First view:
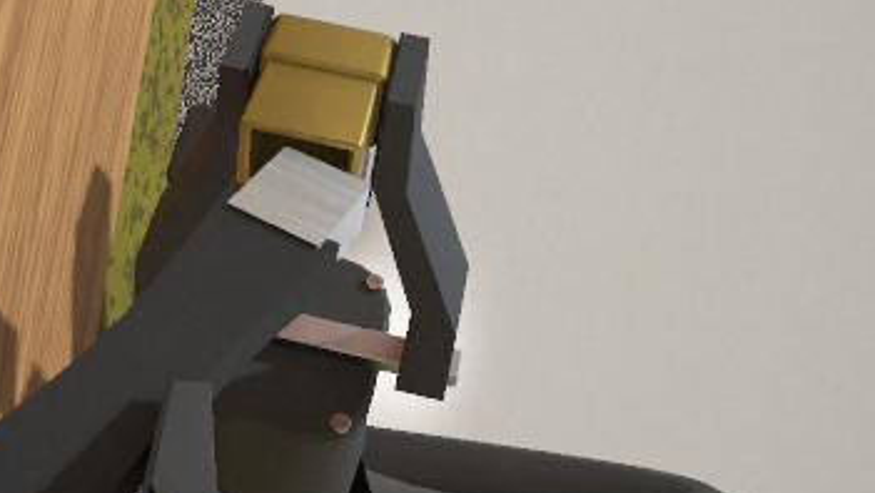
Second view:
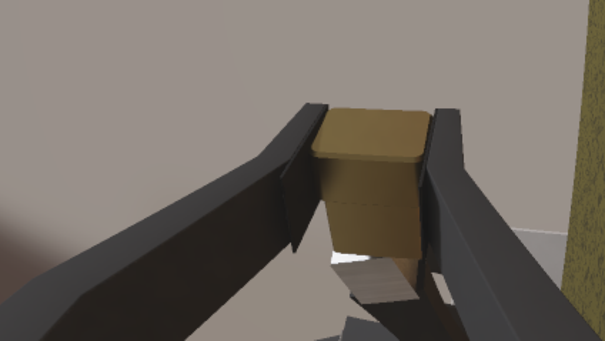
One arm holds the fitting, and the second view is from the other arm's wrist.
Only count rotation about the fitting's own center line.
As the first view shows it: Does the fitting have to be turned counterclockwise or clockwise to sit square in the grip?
Counterclockwise

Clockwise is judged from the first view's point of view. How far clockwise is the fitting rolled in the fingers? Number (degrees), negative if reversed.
+4

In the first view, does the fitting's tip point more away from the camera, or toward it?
Away
